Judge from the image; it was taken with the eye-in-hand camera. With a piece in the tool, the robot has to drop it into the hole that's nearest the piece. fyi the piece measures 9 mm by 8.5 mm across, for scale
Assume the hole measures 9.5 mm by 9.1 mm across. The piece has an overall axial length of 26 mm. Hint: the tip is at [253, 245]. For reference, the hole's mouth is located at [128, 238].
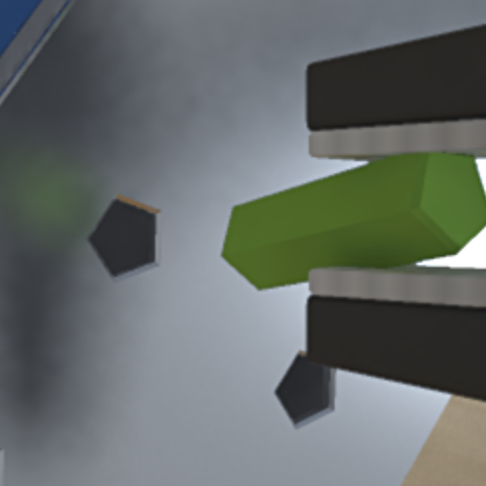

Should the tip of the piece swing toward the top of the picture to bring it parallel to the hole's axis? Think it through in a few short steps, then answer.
Tip at [253, 245]
20 mm back along its center line: [398, 210]
If it were straight, that would be at [399, 266]
The difference has a component of 56.1 px toward the top of the picture
At about 11.98 px/mm, that's 56.1 / 11.98 = 4.7 mm
Its rear end leans asin(4.7 / 20) = 14° that way, so its tip points toward the bottom of the picture
Answer: yes
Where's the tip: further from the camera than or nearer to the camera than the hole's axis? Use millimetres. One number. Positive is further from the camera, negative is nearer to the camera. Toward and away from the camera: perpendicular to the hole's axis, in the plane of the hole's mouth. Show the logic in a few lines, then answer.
Tip at [253, 245], hole at [128, 238]
Gap along the axis ≈ 18.8 mm
Pushed straight in, it lands at [160, 232]
Its miss has a component of 30.1 px further from the camera
Scale that way ≈ 7.2 px/mm
Offset = 30.1 / 7.2 = 4.2 mm
Answer: 4.2
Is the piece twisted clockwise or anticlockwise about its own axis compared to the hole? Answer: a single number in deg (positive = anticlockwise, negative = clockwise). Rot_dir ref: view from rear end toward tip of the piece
13
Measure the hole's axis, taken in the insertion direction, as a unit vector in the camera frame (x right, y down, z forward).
[-0.40, -0.06, 0.92]
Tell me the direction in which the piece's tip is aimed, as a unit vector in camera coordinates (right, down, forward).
[-0.40, 0.18, 0.90]
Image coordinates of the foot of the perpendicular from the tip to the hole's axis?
[218, 253]
